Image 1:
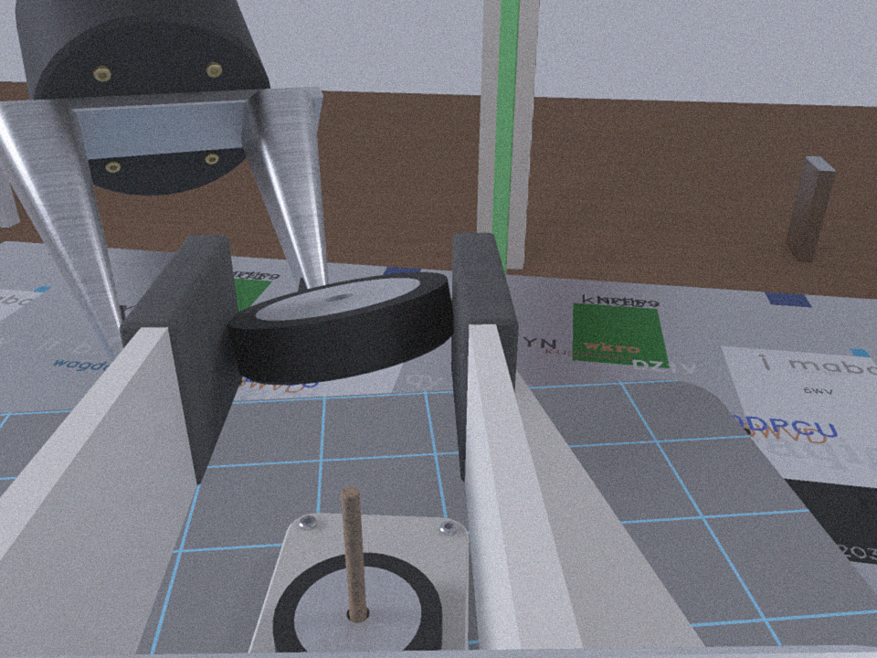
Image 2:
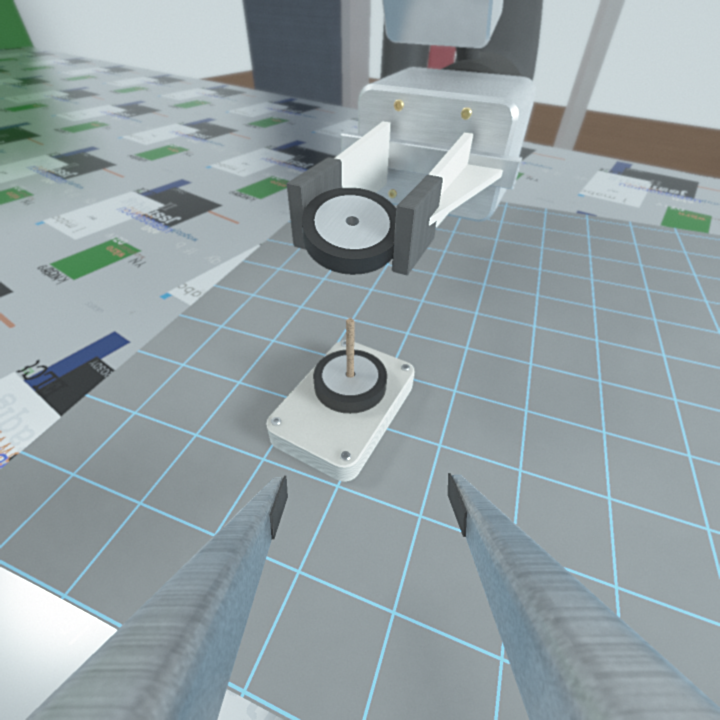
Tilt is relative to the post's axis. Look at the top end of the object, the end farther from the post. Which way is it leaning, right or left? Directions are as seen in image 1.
Left

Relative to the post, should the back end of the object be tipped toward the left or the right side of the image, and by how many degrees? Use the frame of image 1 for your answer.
Toward the right side, 8 degrees

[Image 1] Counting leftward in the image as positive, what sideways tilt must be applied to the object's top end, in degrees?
-8°

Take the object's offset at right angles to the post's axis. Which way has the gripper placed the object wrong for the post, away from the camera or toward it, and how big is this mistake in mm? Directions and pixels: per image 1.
Toward the camera, 5.8 mm.

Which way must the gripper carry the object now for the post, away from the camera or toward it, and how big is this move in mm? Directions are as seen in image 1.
Away from the camera, 5.8 mm.

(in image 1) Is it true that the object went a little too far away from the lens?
No

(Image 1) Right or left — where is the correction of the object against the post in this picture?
Left

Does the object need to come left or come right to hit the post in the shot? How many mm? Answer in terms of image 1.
Left, 1.4 mm

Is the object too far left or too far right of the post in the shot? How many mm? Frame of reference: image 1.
Right, 1.4 mm

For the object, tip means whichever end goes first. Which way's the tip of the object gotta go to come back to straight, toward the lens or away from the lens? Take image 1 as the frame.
Away
